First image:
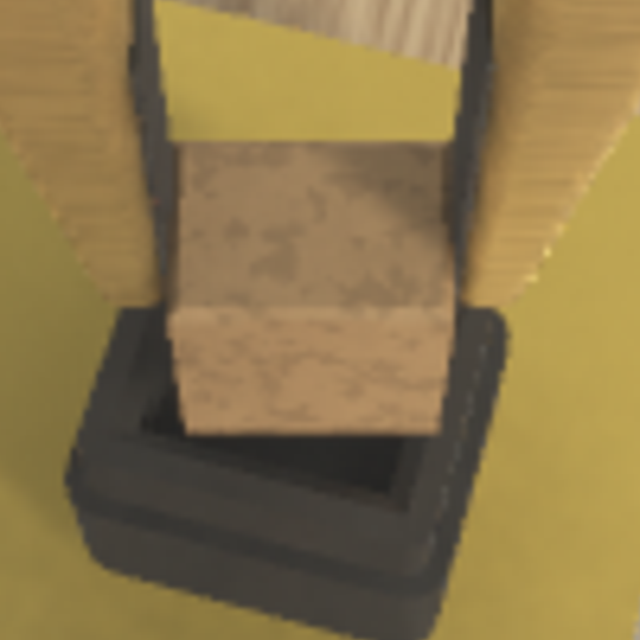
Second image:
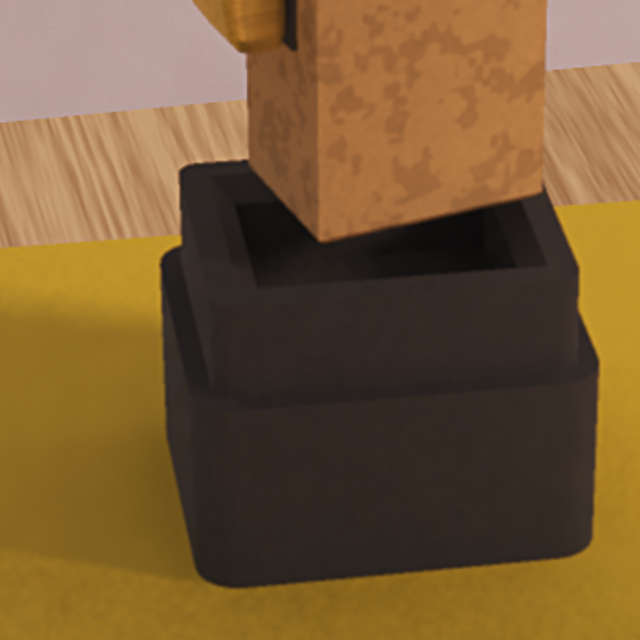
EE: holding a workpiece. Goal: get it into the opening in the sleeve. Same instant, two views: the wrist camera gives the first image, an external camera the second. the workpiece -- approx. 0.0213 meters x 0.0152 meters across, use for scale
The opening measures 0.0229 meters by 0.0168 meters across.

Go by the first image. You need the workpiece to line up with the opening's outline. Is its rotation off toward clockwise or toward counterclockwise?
It's off toward counterclockwise.
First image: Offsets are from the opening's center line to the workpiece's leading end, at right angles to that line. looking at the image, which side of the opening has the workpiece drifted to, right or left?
right
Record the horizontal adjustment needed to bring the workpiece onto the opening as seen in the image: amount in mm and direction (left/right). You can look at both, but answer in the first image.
2.0 mm left
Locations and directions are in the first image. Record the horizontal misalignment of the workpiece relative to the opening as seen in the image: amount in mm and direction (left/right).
2.0 mm right
